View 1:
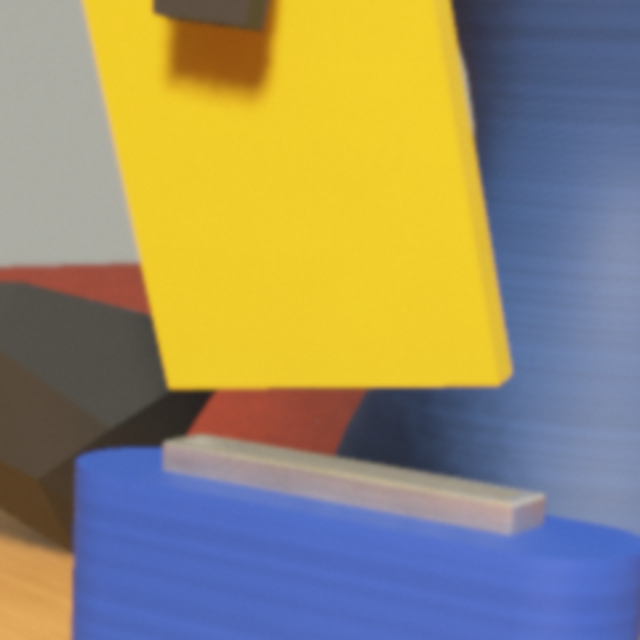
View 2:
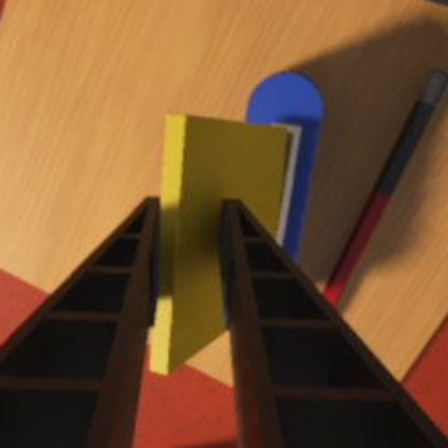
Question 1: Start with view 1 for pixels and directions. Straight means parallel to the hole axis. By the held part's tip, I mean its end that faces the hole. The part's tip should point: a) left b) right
a
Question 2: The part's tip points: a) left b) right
b
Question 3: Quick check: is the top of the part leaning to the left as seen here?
Yes.
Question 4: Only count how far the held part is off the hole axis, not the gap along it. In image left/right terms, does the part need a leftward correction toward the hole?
No
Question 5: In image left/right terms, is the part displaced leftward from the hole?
Yes
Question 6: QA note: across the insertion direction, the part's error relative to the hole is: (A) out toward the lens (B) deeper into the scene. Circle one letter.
B
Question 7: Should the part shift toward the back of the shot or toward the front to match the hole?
Toward the front
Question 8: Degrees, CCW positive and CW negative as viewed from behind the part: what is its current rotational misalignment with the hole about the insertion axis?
4.5°
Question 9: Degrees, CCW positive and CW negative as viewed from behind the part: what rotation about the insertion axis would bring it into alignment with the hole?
-4.5°
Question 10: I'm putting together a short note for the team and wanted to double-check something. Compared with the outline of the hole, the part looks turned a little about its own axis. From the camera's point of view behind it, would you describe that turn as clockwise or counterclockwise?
Counterclockwise
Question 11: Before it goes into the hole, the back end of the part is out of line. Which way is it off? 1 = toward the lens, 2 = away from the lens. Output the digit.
1
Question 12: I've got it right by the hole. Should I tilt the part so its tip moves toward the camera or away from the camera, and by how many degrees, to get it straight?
Tip toward the camera, 9.5°
